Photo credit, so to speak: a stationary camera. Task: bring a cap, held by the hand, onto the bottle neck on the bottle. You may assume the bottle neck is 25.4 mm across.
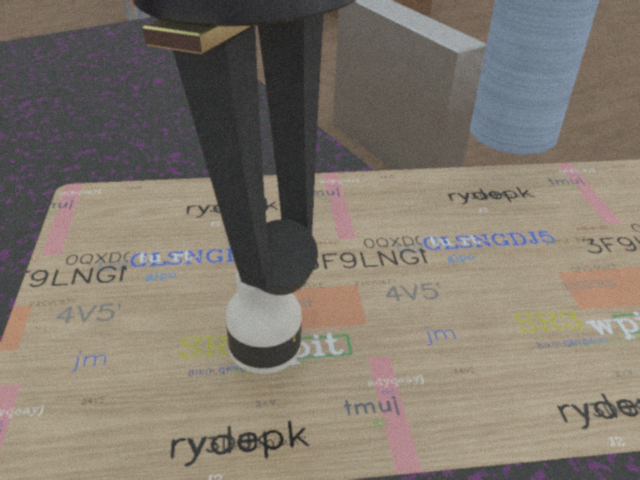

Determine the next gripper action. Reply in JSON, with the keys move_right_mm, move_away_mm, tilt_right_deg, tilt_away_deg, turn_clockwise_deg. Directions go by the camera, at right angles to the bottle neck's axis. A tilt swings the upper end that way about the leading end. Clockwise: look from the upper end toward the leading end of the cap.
{"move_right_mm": -8.1, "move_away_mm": 6.1, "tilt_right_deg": -6, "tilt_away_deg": 34, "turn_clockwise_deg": 0}
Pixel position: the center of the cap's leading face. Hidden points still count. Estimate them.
[279, 263]
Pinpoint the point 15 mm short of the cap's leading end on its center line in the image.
[282, 254]
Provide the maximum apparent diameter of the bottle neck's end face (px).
50 px
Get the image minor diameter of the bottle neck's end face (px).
33 px
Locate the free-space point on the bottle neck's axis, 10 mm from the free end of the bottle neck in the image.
[261, 257]
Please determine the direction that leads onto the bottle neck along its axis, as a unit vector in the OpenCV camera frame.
[-0.03, 0.78, 0.62]
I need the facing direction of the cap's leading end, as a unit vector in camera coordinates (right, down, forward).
[-0.16, 0.31, 0.94]
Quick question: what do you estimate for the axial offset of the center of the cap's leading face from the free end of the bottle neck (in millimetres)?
10.9 mm
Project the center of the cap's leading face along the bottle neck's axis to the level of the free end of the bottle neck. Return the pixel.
[279, 280]
